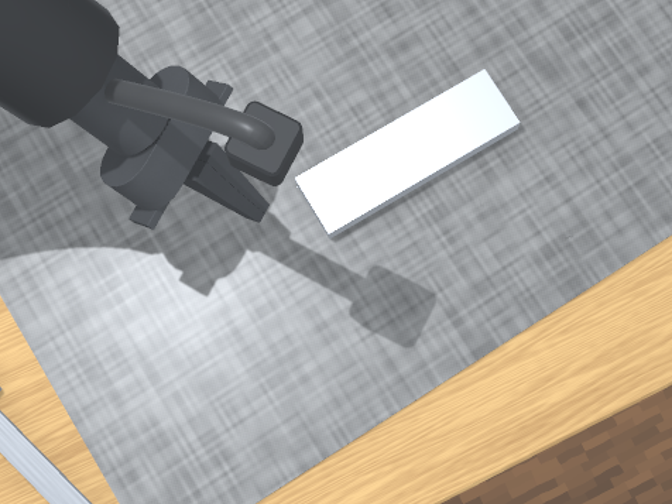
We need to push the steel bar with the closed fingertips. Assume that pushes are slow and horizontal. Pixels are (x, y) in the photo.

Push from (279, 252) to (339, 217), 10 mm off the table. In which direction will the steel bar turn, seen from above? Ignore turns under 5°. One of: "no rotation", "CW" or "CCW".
no rotation
